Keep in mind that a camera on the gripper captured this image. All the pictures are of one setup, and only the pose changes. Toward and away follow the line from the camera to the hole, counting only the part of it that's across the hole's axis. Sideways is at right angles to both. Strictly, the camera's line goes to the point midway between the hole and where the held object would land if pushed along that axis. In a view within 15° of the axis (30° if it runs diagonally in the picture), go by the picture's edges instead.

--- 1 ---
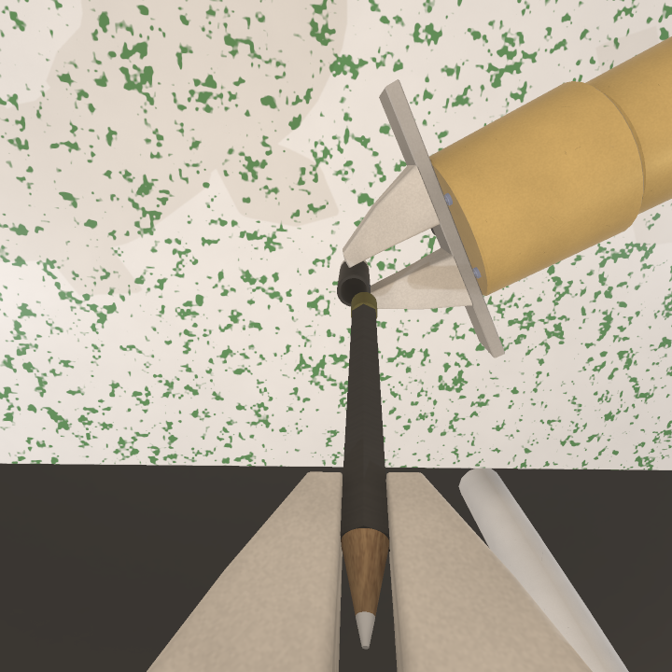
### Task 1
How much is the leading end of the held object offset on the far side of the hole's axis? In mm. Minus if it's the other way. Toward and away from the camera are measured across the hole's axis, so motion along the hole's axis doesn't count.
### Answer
0.8
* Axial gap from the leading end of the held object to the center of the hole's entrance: 12.2 mm

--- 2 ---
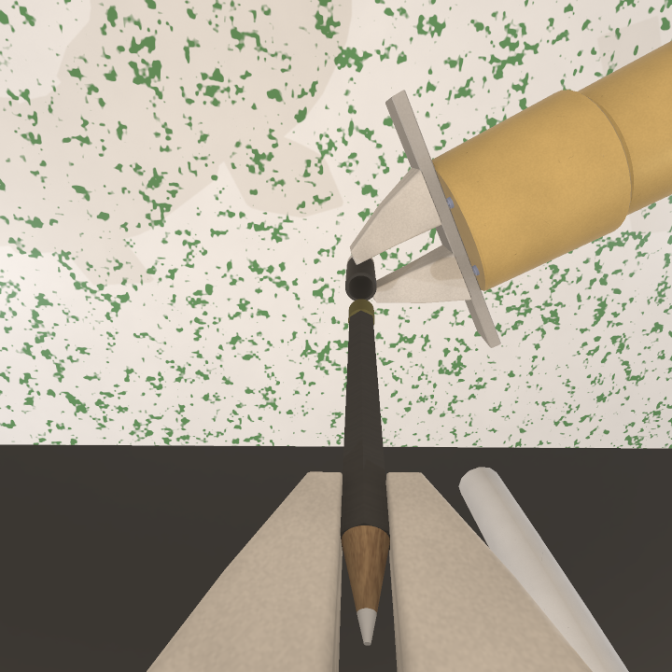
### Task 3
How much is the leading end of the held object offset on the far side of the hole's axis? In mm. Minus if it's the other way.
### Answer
0.0
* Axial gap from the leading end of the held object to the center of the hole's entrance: 25.4 mm

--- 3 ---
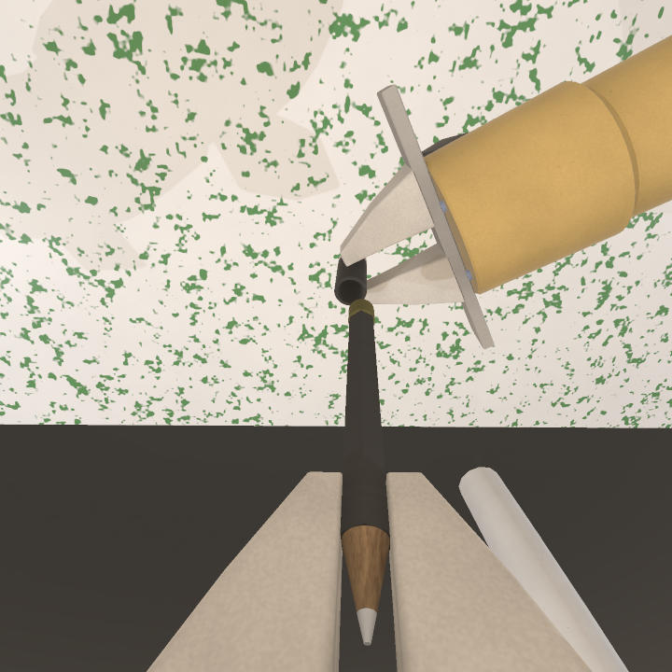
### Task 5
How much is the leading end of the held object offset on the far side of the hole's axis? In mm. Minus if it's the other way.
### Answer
-1.8
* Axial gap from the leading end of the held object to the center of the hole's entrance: 19.5 mm

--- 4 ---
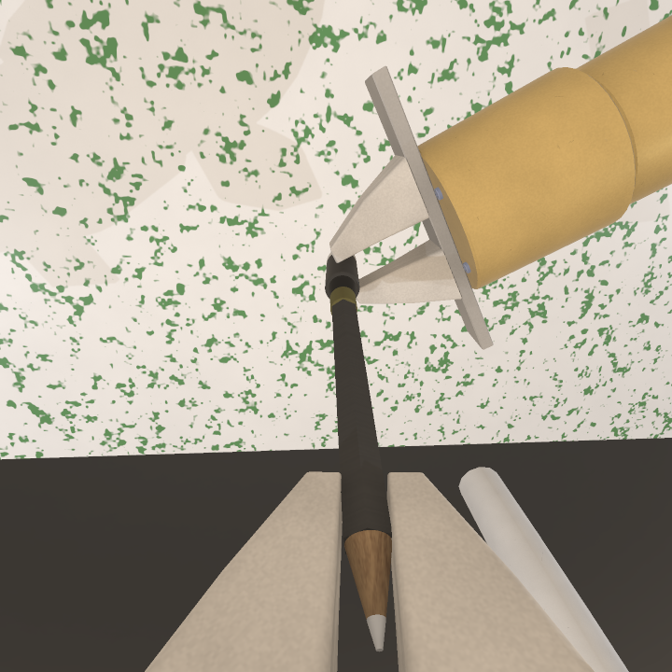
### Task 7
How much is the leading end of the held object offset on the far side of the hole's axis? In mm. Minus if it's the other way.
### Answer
0.0
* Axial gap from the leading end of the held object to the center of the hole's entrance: 9.2 mm

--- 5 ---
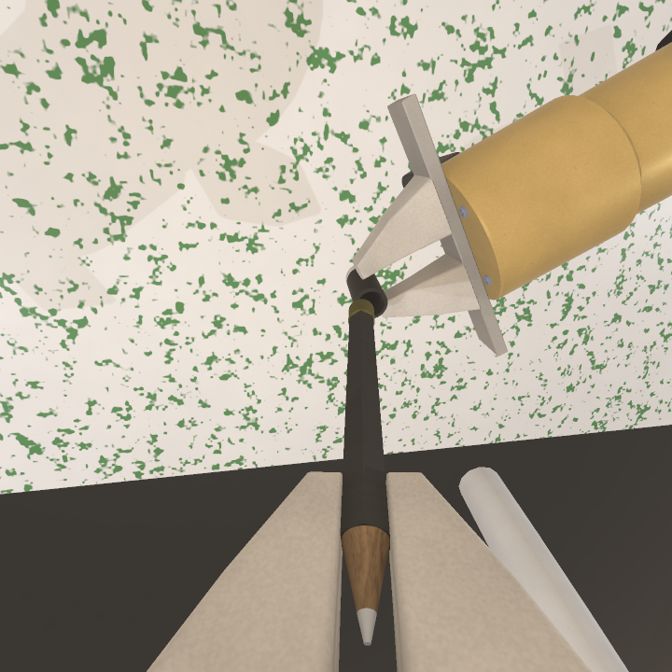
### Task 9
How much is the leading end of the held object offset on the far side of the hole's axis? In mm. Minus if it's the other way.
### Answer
-4.1
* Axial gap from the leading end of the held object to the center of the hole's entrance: 10.1 mm
